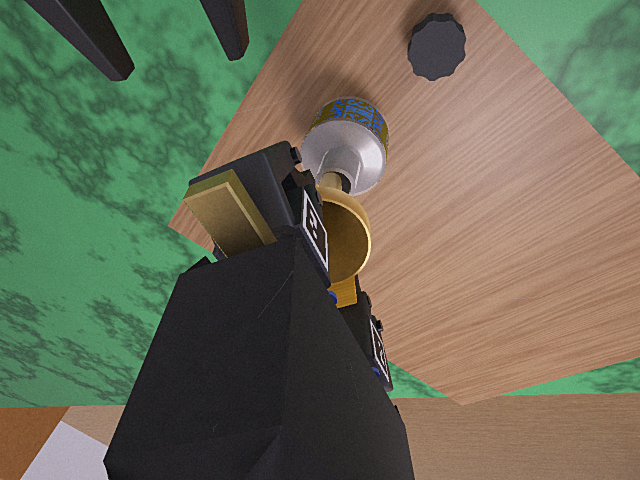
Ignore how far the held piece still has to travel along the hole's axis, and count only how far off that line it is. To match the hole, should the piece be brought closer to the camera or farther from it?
Farther

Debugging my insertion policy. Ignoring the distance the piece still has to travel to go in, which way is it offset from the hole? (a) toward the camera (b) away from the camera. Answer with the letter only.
a

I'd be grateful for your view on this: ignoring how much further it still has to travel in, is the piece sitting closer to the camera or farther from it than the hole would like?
closer

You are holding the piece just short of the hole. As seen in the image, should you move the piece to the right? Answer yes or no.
Yes

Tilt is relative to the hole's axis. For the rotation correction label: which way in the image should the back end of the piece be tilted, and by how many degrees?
Left, 3°

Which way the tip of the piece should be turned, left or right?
It should be turned to the right.

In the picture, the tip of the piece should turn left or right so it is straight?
right

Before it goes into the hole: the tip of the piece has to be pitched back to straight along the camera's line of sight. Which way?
Toward the lens
